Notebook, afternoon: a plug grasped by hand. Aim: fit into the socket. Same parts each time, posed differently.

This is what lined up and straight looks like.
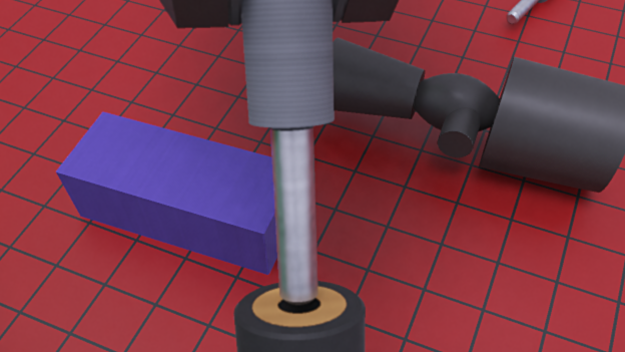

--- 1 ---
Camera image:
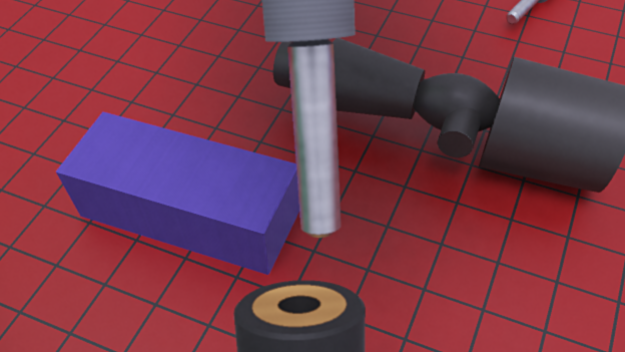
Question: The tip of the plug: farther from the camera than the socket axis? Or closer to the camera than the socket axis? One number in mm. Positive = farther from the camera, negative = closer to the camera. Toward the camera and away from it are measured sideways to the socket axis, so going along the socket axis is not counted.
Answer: 0
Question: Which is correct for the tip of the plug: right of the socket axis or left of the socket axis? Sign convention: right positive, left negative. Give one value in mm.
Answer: 2
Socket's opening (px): (299, 304)
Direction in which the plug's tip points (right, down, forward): [0.06, 0.90, 0.43]

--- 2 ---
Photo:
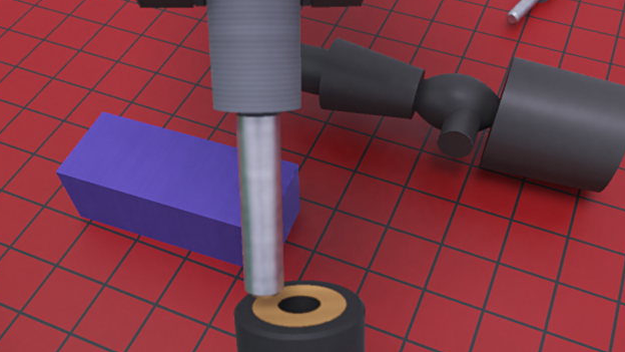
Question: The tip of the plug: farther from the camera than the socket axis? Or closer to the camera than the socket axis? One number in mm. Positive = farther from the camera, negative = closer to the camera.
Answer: -1
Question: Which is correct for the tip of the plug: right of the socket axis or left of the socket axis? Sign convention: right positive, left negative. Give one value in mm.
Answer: -3
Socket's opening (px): (299, 304)
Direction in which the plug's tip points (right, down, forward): [0.01, 0.92, 0.39]

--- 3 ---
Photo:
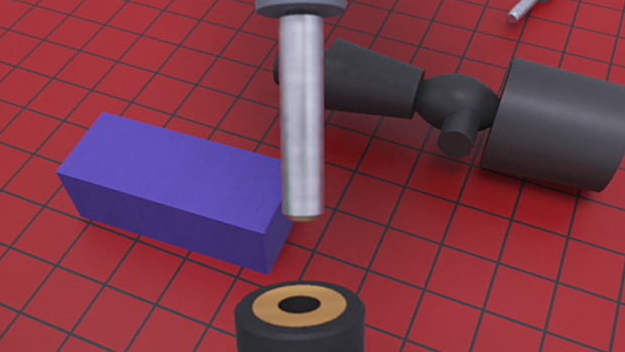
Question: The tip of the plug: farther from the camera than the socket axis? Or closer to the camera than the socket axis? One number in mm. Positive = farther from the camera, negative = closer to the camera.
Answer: -2
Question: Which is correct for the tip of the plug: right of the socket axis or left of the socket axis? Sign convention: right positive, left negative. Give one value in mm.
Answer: 1
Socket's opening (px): (299, 304)
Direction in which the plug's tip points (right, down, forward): [0.01, 0.97, 0.25]
